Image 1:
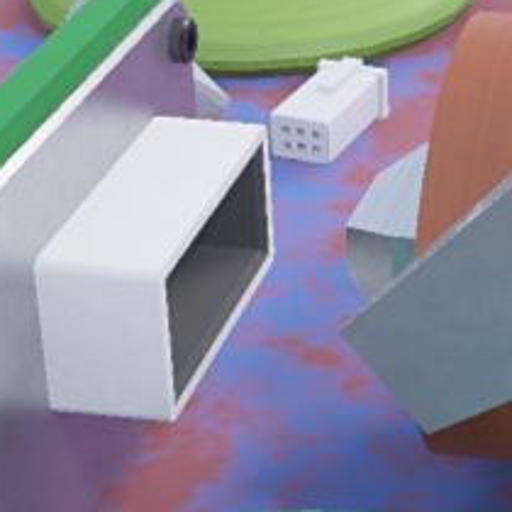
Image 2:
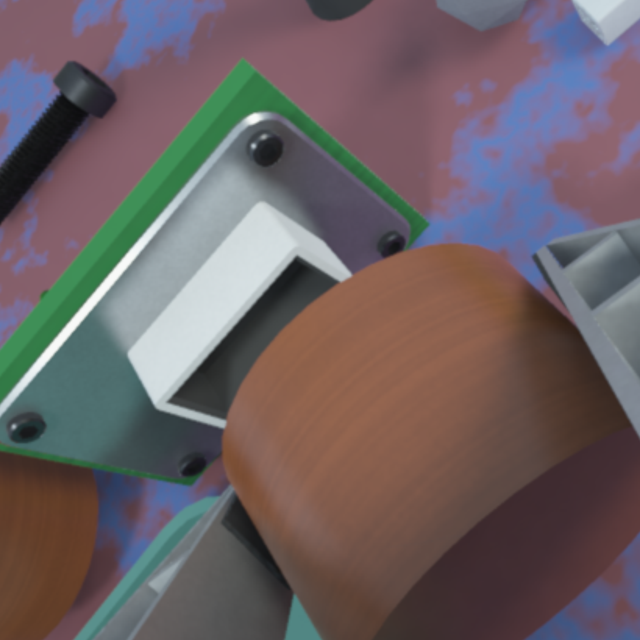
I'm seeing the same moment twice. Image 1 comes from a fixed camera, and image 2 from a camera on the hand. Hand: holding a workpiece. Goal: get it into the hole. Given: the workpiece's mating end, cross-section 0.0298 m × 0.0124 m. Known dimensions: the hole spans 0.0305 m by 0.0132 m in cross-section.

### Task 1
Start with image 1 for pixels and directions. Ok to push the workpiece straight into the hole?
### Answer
Not yet. Twist the workpiece 3 deg counterclockwise, as seen from its tail end. Move the workpiece 6 mm toward the bottom of the picture and 10 mm to the near side. Then guide it straight in.
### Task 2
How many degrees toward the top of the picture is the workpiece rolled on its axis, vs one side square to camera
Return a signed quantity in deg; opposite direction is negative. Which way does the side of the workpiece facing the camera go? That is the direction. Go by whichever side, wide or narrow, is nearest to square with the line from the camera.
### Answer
-27
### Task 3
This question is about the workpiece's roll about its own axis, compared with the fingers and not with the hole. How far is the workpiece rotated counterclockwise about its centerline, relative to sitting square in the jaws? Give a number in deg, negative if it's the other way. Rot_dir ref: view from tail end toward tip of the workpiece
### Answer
0
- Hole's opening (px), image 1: (221, 265)
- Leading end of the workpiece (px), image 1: (362, 222)
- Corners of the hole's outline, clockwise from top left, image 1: (261, 150), (266, 250), (177, 392), (168, 282)
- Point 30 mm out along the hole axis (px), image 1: (491, 290)
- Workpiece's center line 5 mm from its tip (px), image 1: (405, 225)
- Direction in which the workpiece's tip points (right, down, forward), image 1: [-0.99, -0.08, 0.08]
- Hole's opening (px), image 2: (261, 344)
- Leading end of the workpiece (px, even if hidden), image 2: (346, 338)
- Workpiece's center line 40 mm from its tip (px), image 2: (500, 532)
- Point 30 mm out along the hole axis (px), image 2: (351, 472)
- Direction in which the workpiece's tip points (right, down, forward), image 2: [-0.56, -0.64, 0.52]
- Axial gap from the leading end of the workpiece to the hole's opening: 13 mm
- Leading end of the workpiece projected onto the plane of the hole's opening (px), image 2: (308, 290)
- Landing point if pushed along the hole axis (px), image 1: (255, 212)
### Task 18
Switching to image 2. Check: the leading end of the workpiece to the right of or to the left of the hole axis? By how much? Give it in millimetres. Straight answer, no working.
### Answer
Right, 11 mm
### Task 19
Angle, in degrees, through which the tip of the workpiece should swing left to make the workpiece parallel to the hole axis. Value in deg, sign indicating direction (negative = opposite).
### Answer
0
